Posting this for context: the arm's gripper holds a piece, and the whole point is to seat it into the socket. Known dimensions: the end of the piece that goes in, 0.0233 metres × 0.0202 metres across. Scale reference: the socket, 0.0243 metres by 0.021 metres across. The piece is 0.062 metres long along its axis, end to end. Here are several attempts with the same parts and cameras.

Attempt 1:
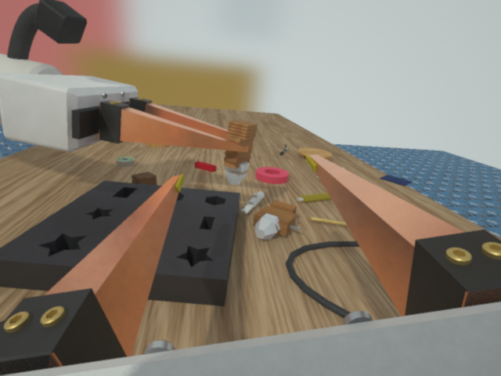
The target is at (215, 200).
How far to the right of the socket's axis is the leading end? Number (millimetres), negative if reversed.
18
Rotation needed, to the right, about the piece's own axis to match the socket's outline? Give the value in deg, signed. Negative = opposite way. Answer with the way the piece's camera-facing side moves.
22
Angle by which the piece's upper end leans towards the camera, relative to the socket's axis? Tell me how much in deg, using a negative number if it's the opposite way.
-1
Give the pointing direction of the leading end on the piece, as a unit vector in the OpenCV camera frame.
[-0.17, 0.93, 0.33]

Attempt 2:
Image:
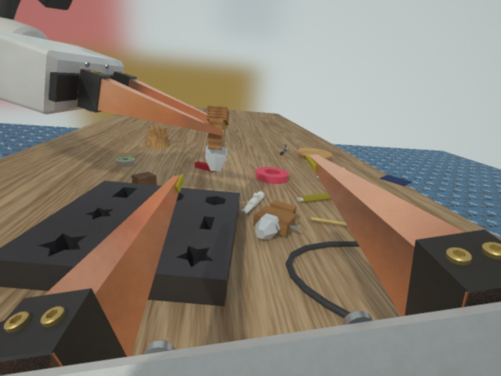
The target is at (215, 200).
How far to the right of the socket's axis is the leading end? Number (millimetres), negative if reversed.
-1
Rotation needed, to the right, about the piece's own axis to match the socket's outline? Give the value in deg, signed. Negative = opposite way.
0
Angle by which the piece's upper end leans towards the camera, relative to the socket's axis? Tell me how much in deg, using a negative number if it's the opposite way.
-19
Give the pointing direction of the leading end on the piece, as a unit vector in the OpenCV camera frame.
[-0.06, 1.00, 0.03]

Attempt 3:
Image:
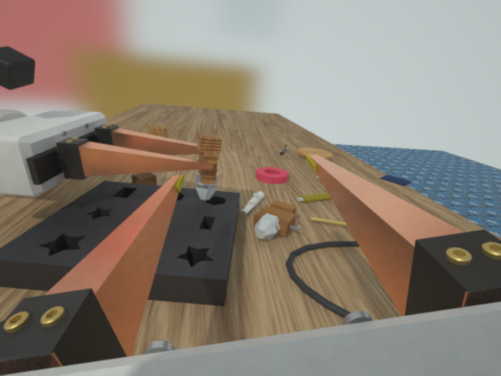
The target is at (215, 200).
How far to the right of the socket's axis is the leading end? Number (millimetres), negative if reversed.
-11
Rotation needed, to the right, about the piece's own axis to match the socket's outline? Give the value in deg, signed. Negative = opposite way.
-17
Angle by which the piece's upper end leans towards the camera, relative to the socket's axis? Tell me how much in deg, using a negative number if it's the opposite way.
-4
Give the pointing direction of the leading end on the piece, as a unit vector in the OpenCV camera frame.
[-0.12, 0.95, 0.28]

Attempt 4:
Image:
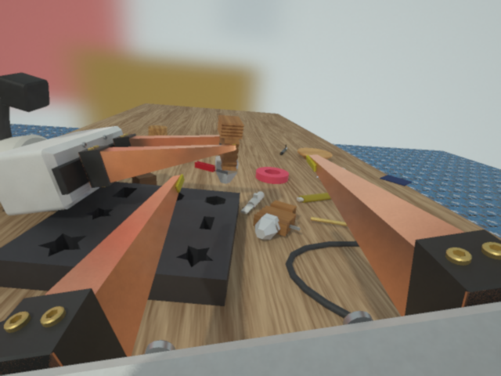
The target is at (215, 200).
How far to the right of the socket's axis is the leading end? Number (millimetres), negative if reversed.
9
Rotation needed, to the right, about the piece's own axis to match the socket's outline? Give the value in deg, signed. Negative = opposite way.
-14
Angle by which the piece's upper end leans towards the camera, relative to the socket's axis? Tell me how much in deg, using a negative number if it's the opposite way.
8
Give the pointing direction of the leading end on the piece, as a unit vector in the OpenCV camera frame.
[-0.13, 0.87, 0.48]

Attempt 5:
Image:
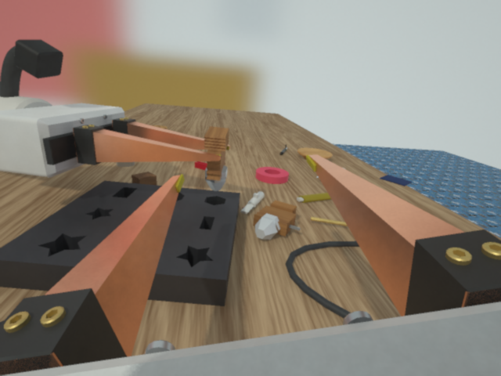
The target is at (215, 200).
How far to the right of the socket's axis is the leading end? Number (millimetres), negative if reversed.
0
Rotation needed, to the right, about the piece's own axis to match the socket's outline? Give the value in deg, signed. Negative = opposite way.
1
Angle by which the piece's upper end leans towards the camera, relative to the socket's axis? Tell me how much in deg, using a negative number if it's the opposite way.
10
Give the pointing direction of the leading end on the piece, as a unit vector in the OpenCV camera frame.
[-0.08, 0.85, 0.52]

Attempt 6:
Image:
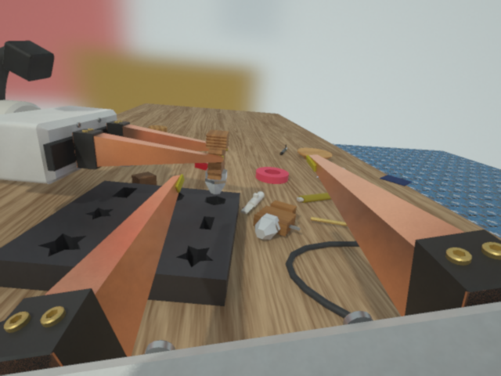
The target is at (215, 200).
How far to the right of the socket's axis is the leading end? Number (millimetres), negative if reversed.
0
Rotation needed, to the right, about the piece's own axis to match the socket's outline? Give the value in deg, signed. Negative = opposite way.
0
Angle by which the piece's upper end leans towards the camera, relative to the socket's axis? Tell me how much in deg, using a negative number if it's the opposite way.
0
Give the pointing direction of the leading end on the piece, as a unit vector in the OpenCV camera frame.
[-0.09, 0.93, 0.36]

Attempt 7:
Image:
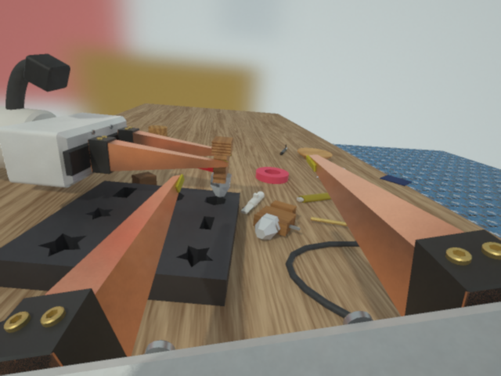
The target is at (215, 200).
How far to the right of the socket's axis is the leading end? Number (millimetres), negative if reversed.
5
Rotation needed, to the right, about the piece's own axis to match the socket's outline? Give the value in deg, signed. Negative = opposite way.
0
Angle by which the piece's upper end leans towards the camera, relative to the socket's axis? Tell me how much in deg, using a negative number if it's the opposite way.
0
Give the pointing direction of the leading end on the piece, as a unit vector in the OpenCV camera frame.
[-0.09, 0.93, 0.36]

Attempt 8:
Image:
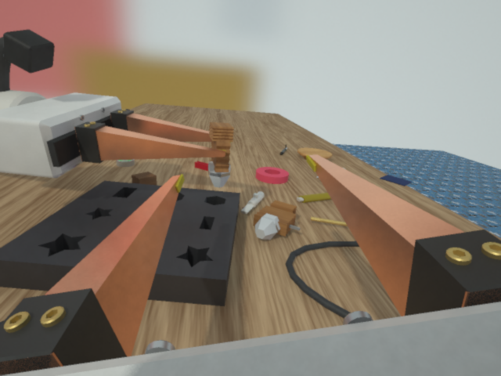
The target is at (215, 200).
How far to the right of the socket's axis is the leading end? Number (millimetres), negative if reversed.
2
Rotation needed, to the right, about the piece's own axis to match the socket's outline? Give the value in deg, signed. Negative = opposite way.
-16
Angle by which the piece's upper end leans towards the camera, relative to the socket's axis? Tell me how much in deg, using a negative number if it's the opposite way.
0
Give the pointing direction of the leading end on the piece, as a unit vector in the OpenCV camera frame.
[-0.09, 0.93, 0.37]
